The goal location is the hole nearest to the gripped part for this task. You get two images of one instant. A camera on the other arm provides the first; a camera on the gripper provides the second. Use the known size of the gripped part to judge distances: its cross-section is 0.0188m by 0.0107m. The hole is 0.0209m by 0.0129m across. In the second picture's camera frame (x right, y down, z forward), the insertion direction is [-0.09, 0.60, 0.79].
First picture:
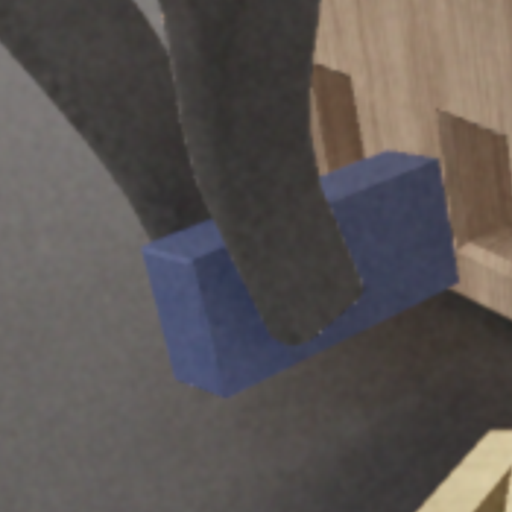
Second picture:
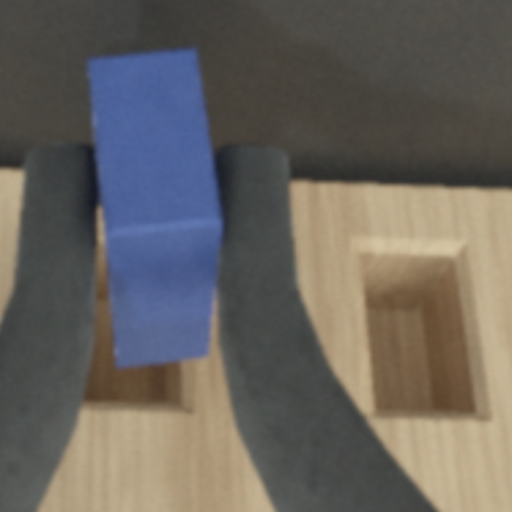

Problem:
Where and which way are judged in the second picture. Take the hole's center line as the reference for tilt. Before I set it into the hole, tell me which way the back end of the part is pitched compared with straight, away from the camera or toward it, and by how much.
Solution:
Toward the camera by 5°
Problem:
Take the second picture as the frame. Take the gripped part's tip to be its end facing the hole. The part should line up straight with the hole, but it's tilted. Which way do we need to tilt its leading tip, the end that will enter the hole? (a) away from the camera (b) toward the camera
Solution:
b
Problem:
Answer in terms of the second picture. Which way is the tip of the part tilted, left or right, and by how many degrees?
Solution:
Right, 4 degrees
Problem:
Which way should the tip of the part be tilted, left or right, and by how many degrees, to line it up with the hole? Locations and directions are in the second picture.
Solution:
Left, 4 degrees
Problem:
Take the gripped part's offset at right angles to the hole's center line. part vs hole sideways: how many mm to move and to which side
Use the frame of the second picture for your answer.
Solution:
2.0 mm, left
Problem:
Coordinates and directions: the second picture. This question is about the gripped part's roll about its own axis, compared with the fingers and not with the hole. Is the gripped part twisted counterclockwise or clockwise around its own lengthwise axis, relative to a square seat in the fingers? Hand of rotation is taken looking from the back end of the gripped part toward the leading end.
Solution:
Counterclockwise
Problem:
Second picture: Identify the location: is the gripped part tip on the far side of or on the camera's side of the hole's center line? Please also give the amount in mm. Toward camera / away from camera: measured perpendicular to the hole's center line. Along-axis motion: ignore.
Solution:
0.7 mm to the far side
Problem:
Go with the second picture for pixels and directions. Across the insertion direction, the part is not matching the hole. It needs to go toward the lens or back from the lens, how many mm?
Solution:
Toward the lens, 0.7 mm.
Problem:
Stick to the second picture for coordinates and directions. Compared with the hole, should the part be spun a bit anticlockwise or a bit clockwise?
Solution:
clockwise
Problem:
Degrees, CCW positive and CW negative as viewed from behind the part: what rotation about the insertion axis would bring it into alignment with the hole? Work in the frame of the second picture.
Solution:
-7°
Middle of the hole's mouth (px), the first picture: (480, 196)
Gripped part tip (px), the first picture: (426, 215)
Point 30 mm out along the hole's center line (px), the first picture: (310, 275)
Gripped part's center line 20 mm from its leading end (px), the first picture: (318, 263)
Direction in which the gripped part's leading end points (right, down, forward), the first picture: [0.63, -0.38, 0.68]
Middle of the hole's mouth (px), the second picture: (130, 315)
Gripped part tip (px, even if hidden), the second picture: (153, 286)
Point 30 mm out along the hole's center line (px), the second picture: (152, 206)
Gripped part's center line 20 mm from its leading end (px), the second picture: (153, 223)
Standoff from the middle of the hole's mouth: 8.5 mm
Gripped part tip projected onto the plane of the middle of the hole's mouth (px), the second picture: (147, 313)
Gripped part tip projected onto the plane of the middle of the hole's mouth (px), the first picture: (471, 194)
